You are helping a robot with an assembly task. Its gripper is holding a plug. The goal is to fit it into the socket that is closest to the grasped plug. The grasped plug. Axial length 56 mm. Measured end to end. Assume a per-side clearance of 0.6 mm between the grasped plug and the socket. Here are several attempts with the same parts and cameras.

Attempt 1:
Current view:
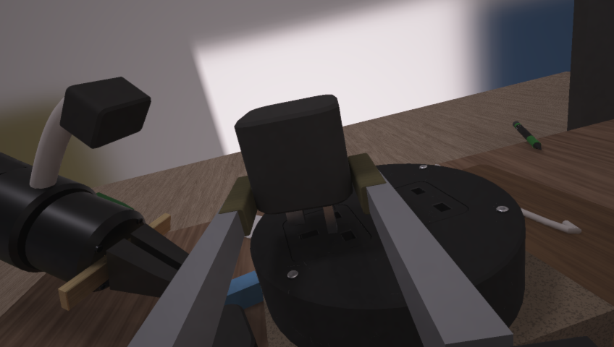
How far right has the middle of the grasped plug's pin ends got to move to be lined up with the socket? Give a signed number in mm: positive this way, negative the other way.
4.0

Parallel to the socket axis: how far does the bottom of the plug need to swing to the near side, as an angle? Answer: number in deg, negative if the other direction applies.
0
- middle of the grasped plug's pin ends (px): [312, 221]
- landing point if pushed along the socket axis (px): [316, 235]

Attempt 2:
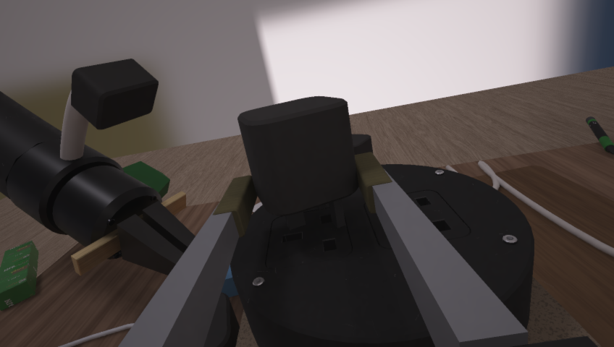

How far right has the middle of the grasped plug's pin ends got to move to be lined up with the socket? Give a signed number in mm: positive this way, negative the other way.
-3.0

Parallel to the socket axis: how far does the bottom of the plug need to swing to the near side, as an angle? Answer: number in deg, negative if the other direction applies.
-3
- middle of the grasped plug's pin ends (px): [311, 221]
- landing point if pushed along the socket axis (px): [312, 227]

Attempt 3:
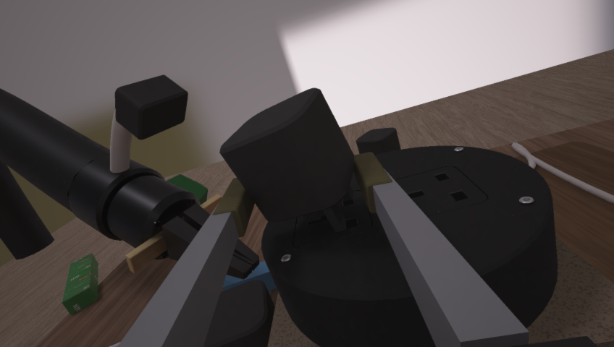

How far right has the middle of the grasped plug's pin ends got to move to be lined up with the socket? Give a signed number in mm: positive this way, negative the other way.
1.2

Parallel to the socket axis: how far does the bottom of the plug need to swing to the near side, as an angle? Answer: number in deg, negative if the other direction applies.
3
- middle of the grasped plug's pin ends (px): [328, 215]
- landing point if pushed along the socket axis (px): [330, 220]

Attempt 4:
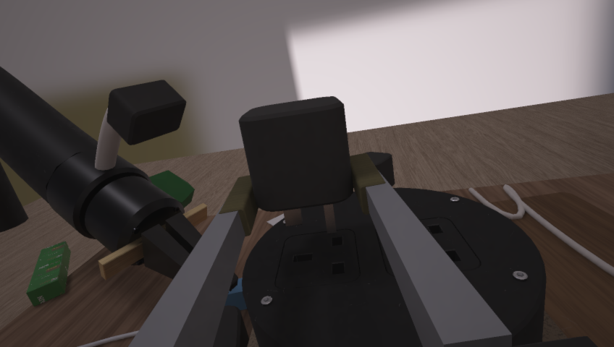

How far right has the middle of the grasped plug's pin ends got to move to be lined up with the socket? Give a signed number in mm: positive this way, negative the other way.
0.5

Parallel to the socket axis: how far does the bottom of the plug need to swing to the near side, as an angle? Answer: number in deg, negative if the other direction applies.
-2
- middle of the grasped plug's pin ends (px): [310, 222]
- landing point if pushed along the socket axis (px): [316, 250]

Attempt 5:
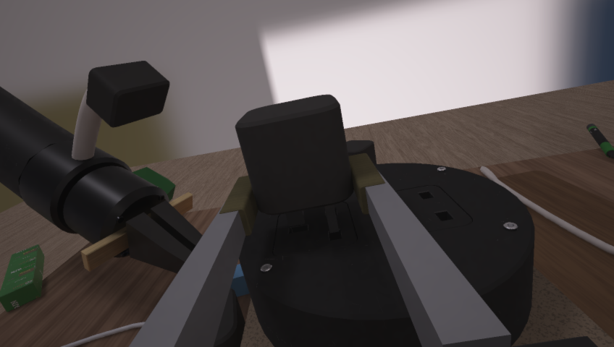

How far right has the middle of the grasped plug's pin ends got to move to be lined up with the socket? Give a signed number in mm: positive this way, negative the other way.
0.0

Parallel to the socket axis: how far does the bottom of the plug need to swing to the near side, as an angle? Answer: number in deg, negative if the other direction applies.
0
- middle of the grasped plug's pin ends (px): [312, 221]
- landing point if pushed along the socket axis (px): [313, 225]

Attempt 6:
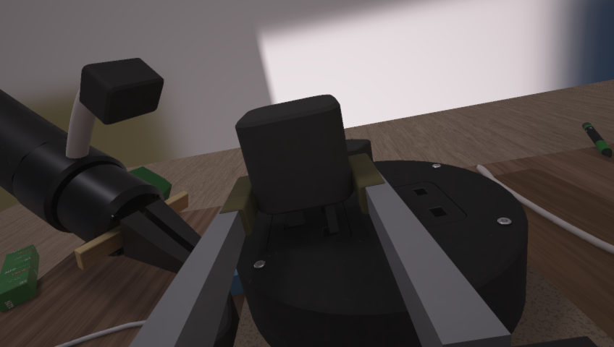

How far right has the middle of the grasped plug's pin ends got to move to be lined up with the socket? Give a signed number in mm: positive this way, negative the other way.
-2.3

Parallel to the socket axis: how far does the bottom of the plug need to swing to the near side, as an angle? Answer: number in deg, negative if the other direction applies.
0
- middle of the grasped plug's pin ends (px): [312, 221]
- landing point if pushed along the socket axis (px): [312, 221]

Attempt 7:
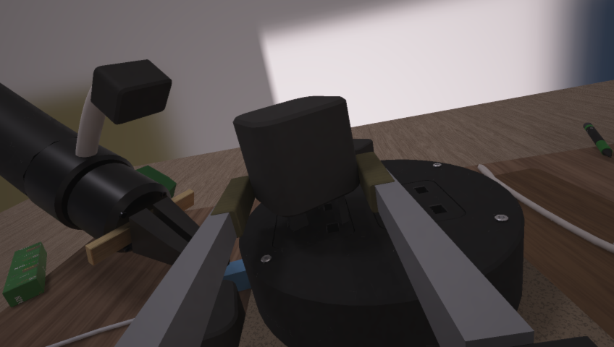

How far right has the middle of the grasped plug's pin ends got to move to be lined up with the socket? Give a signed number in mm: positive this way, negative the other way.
-0.3

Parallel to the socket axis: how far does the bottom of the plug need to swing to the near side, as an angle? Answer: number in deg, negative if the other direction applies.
0
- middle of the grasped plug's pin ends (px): [313, 221]
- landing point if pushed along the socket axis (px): [313, 224]

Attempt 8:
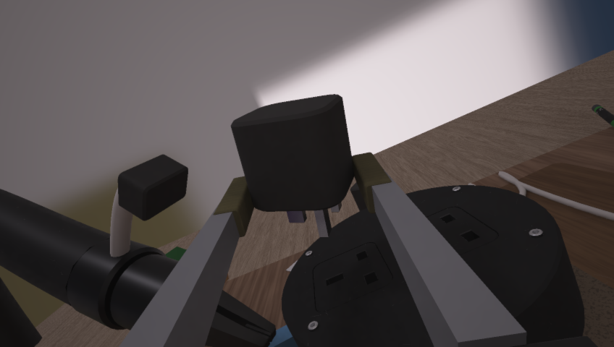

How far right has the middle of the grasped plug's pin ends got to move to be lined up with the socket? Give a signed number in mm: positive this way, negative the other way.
4.5

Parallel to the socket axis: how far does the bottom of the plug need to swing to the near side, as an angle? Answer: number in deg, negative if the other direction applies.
9
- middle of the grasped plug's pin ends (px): [312, 221]
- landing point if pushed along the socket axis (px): [339, 276]
